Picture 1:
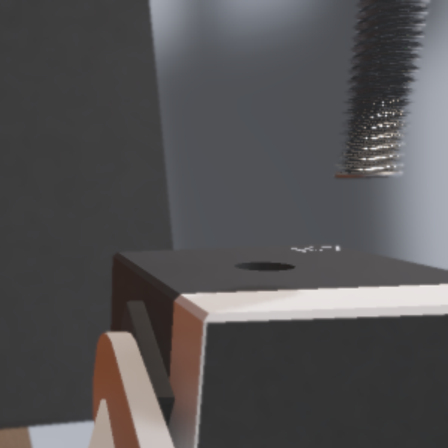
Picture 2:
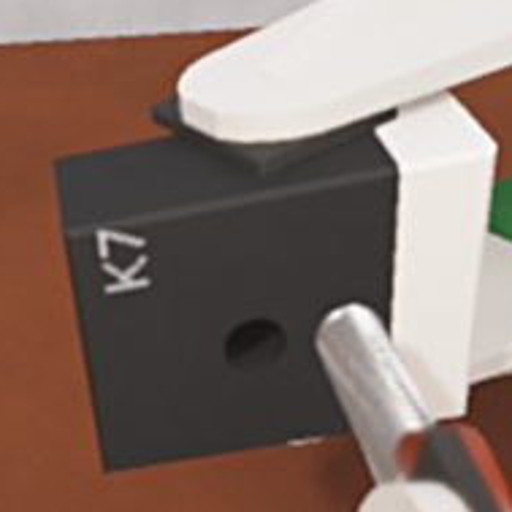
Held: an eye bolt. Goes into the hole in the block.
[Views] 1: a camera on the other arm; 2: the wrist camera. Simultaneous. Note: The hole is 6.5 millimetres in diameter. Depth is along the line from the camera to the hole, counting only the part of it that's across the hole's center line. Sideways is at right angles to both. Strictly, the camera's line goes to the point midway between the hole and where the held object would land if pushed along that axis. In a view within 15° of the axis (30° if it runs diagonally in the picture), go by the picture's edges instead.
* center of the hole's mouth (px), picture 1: (264, 266)
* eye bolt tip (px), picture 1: (367, 177)
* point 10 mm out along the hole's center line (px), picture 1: (273, 177)
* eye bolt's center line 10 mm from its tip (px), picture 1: (383, 67)
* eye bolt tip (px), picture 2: (348, 333)
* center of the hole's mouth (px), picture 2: (255, 345)
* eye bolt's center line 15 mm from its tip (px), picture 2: (395, 430)
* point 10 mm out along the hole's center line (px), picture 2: (274, 401)
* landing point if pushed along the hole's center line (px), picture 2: (322, 280)
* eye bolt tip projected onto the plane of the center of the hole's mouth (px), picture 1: (352, 273)
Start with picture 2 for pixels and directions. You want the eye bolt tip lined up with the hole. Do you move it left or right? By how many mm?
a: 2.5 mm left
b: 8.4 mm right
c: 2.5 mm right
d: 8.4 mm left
d
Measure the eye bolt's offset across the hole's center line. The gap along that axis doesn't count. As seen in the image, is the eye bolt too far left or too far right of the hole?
Too far right
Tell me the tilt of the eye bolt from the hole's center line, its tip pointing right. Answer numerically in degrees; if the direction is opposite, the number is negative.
0
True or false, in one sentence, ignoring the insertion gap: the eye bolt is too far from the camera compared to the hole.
False, it is not too far from the camera.
